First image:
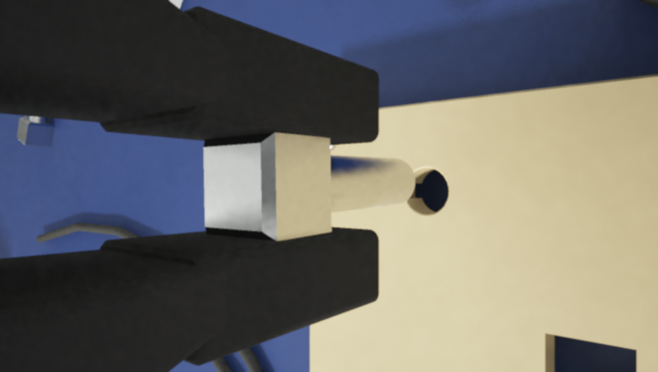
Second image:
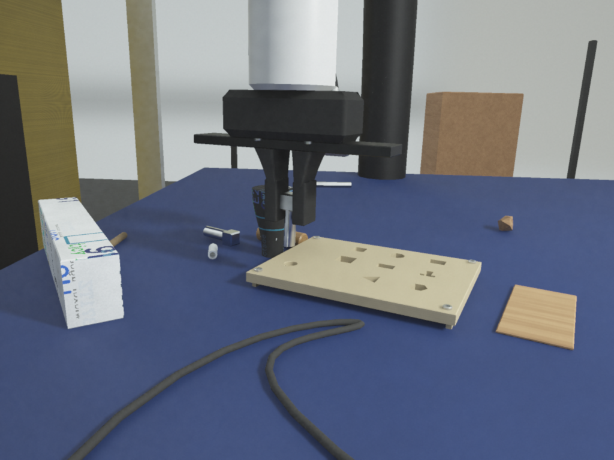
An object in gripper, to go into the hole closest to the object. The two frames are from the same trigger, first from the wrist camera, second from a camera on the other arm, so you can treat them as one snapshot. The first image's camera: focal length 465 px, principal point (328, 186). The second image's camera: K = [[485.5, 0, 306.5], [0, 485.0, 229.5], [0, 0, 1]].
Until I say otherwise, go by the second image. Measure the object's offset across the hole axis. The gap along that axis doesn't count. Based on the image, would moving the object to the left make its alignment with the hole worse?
Yes
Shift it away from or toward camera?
Toward
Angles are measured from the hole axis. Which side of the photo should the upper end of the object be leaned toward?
The left.
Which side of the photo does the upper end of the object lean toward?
The right.
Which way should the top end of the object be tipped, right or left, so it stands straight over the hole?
It should be tipped left.
